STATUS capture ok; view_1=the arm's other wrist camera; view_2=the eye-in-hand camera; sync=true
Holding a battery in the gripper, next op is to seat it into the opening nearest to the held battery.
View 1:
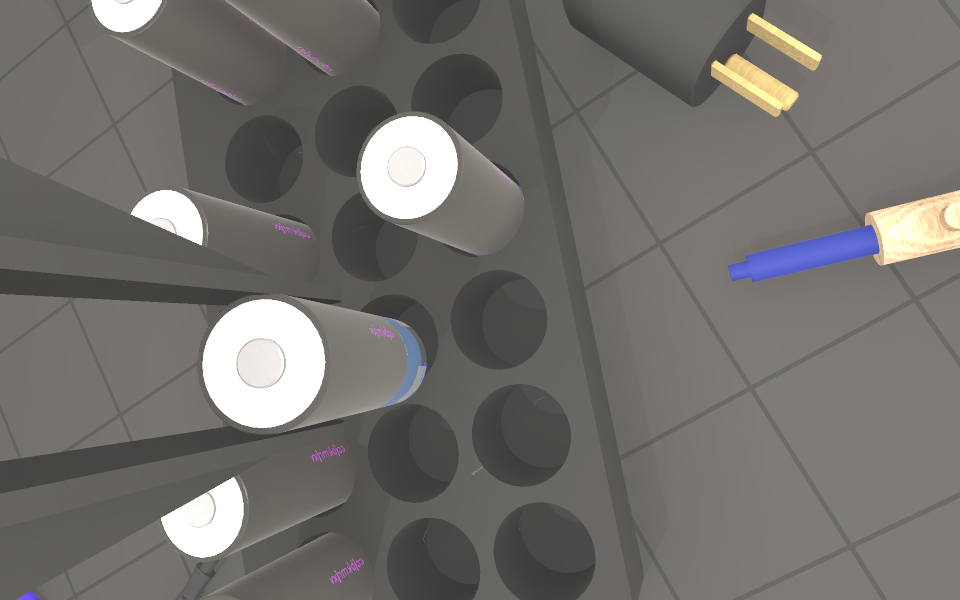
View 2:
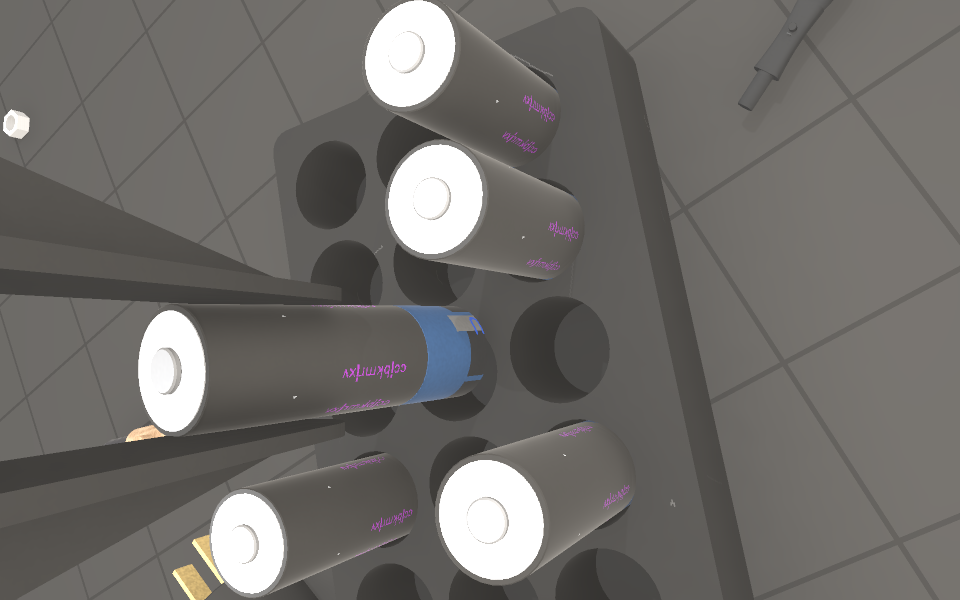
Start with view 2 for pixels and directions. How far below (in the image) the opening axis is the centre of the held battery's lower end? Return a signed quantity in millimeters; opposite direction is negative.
-5
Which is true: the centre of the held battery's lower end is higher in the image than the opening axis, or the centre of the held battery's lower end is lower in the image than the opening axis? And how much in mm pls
Higher, 5 mm
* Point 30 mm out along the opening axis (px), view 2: (377, 377)
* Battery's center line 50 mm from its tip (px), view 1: (310, 362)
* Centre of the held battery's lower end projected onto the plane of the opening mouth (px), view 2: (457, 351)
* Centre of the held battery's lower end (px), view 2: (452, 351)
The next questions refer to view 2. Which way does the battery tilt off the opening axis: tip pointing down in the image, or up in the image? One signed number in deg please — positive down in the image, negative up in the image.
-1
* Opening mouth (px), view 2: (452, 371)
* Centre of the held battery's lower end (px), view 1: (384, 361)
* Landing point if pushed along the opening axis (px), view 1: (388, 361)
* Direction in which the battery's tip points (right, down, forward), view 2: [0.60, 0.02, 0.80]
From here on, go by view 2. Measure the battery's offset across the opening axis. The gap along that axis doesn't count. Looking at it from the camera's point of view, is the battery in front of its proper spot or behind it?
front
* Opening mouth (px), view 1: (392, 342)
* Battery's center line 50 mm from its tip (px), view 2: (274, 363)
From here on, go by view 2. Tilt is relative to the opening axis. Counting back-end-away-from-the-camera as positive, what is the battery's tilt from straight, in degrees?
9 degrees
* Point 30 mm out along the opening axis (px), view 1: (335, 342)
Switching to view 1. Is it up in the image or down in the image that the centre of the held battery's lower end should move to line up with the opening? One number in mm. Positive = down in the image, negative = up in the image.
-5
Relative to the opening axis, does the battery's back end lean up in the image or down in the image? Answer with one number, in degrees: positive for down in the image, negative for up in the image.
-1
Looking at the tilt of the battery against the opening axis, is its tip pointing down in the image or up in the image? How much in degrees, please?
Down, 1°
